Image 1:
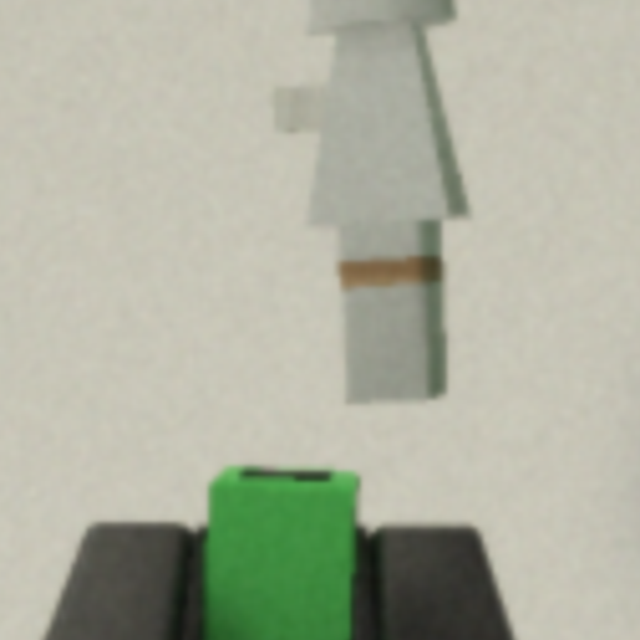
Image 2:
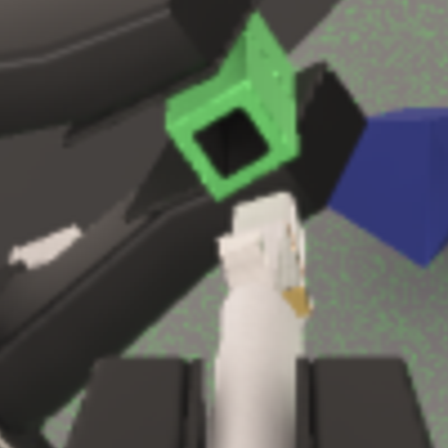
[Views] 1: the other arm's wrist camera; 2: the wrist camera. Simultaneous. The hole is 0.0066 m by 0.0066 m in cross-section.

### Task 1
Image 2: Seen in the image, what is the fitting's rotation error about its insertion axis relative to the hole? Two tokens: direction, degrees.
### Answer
clockwise 14

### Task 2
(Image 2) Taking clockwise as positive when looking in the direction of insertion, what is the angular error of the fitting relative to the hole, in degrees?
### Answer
14°

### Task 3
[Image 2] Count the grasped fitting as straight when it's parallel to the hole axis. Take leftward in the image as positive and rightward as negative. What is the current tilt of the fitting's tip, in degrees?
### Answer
-3°

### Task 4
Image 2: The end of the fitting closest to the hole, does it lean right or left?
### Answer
It leans right.

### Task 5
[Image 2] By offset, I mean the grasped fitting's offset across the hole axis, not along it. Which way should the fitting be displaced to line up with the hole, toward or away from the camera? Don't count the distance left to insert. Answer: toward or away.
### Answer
toward

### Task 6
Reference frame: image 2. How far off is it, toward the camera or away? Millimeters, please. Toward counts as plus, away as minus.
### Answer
-6.8 mm

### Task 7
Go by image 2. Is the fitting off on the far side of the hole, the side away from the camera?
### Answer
Yes

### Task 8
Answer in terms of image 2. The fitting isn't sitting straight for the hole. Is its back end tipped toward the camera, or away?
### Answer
Toward

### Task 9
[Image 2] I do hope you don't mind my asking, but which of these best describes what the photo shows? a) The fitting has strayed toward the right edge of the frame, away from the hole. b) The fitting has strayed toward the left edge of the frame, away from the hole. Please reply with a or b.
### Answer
a

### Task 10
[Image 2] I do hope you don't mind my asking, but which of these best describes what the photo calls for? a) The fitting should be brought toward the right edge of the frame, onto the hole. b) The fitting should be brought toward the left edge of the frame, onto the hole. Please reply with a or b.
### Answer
b

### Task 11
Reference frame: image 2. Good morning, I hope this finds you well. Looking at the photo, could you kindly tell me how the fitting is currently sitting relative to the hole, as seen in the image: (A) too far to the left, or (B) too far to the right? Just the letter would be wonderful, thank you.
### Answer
B
